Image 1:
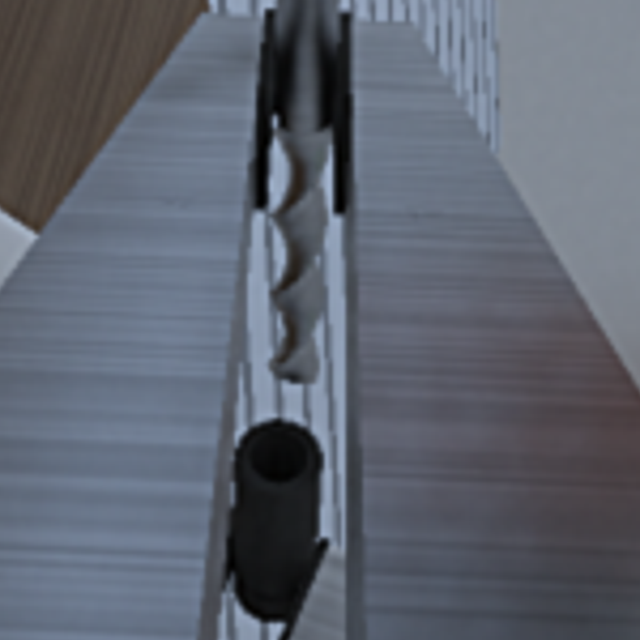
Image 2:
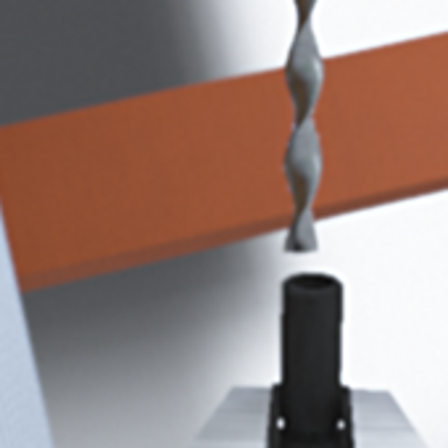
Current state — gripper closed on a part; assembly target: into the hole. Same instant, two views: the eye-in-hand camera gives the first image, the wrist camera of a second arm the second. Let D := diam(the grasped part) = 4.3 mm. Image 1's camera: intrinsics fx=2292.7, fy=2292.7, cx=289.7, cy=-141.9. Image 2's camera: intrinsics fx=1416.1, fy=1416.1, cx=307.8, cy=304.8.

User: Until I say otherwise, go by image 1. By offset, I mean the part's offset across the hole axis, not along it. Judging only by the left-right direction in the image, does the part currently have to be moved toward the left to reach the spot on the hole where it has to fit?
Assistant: Yes

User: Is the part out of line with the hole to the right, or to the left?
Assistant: right

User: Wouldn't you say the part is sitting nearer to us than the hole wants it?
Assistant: No

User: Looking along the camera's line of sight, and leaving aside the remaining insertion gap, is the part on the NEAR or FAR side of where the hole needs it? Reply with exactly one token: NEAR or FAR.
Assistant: FAR
